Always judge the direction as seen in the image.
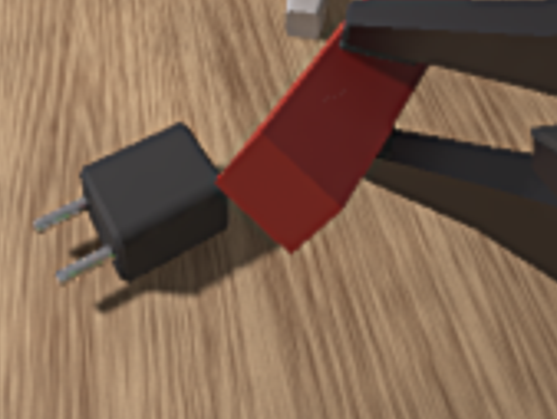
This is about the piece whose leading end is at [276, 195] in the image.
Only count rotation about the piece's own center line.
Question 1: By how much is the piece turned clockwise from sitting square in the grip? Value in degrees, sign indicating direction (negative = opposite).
23.6
